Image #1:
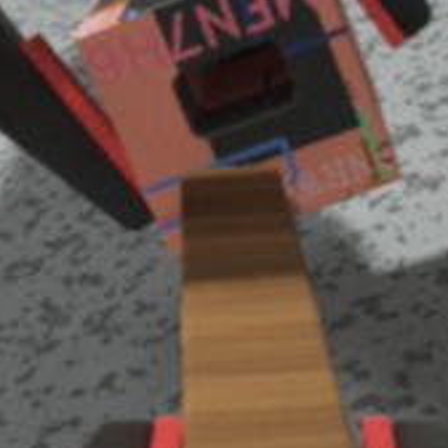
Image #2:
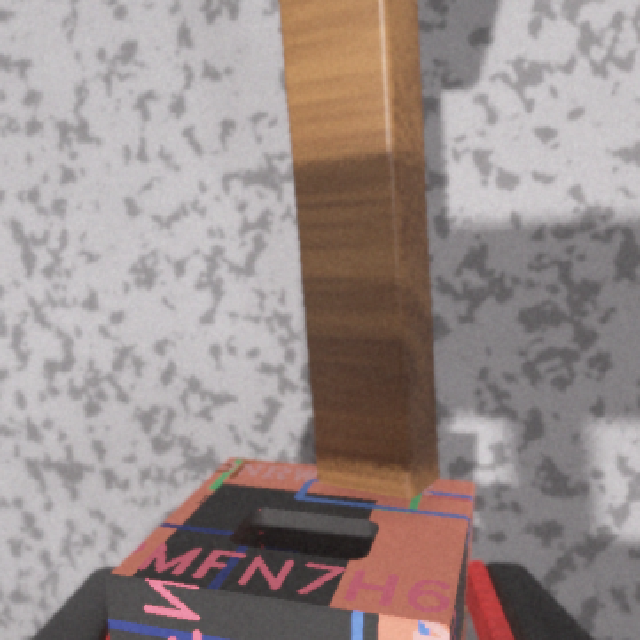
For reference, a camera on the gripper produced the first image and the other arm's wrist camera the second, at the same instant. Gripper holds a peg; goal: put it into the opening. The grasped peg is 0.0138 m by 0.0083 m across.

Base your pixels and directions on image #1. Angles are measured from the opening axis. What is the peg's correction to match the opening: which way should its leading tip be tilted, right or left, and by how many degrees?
Right, 4 degrees
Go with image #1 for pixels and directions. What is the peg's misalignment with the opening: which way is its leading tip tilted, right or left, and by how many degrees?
Left, 4 degrees
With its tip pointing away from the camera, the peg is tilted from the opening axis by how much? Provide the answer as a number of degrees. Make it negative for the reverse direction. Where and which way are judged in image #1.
2
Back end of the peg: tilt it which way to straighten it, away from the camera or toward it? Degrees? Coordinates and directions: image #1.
Away from the camera, 2°
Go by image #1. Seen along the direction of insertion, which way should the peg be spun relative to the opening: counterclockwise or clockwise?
It should be spun counterclockwise.
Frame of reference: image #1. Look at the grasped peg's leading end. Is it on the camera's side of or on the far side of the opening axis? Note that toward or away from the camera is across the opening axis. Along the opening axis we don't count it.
Far side
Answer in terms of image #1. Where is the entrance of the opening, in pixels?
(235, 90)
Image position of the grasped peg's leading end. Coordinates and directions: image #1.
(231, 195)
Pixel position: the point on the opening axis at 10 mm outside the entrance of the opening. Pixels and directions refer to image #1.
(232, 112)
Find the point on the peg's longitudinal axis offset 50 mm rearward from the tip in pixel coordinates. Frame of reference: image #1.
(253, 358)
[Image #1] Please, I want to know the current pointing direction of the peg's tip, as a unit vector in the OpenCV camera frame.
[-0.08, -0.27, 0.96]
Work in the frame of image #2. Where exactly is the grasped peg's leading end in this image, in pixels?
(378, 479)
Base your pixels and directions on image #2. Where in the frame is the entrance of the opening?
(305, 532)
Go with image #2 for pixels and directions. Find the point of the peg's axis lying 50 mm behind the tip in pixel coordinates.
(351, 63)
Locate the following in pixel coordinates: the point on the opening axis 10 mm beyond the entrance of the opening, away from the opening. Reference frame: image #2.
(305, 449)
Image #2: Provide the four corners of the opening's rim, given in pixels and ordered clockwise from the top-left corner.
(254, 506), (382, 521), (365, 562), (224, 543)
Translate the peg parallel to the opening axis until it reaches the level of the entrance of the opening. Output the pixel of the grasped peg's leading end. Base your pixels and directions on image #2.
(377, 492)
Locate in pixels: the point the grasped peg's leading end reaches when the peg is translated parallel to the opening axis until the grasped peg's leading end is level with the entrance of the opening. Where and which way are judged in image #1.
(231, 190)
